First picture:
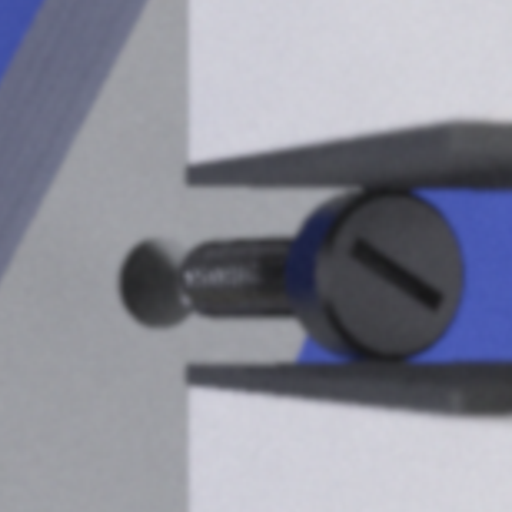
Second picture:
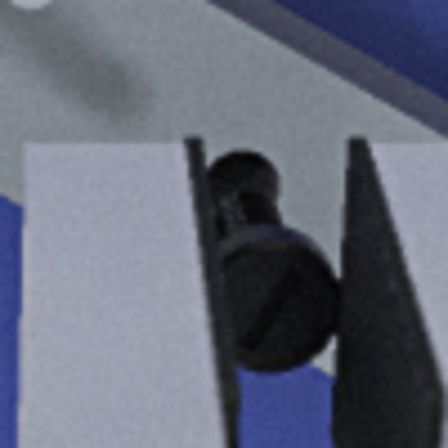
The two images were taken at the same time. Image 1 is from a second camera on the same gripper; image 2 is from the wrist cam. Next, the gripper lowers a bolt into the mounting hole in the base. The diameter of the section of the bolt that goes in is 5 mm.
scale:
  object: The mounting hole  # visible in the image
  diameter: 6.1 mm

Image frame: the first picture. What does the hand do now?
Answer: It's lined up and straight, so slide it straight in.
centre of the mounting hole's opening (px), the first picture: (160, 283)
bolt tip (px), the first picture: (210, 279)
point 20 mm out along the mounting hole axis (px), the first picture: (307, 281)
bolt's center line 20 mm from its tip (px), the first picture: (374, 275)
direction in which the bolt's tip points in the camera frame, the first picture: [-0.46, 0.01, 0.89]
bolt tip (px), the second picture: (246, 218)
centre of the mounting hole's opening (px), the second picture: (241, 187)
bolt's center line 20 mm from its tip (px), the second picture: (268, 298)
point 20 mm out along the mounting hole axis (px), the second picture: (262, 261)
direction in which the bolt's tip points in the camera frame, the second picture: [0.01, -0.32, 0.95]
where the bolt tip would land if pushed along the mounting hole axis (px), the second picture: (239, 190)
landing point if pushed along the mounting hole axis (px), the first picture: (156, 280)
